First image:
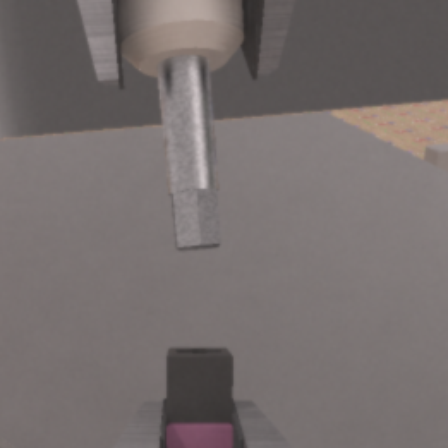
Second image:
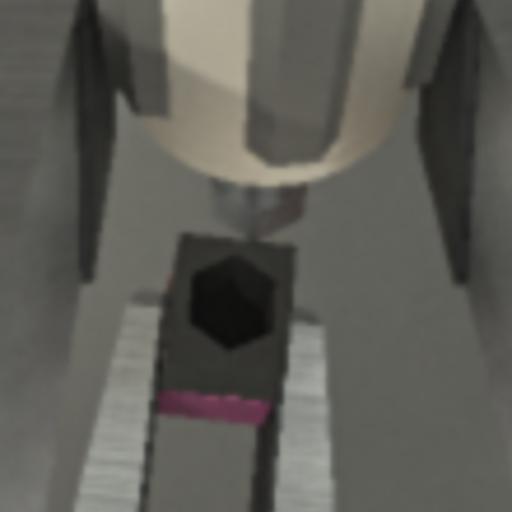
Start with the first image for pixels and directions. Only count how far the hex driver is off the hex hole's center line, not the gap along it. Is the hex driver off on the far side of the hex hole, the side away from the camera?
Yes
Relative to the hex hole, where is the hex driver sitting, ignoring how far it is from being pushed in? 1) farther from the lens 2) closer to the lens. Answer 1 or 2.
1
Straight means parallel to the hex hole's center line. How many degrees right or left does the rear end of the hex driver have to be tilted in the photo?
5° right.
